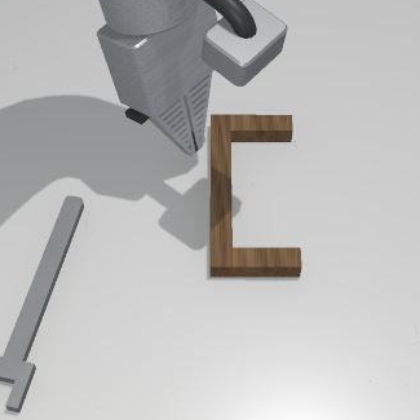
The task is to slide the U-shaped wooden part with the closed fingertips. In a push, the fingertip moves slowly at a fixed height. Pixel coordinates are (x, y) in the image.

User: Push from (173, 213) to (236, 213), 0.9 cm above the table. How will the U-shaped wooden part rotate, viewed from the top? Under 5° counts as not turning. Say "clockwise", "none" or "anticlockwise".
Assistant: anticlockwise
